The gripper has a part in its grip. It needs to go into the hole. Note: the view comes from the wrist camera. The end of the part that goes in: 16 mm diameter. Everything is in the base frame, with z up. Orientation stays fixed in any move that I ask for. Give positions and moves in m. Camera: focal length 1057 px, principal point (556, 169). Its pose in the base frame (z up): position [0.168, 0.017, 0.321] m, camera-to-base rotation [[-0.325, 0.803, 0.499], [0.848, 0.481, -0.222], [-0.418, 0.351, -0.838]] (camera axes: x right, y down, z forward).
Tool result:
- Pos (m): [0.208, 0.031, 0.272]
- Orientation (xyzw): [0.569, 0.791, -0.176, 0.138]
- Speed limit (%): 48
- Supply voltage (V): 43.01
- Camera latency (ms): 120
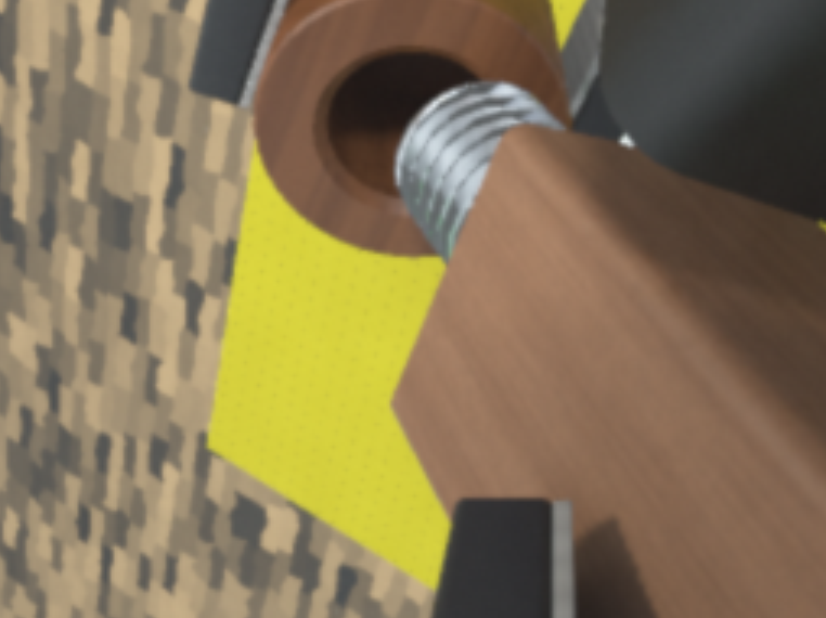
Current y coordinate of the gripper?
0.031

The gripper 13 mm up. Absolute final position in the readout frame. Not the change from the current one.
[0.208, 0.031, 0.285]

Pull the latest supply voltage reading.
43.01 V
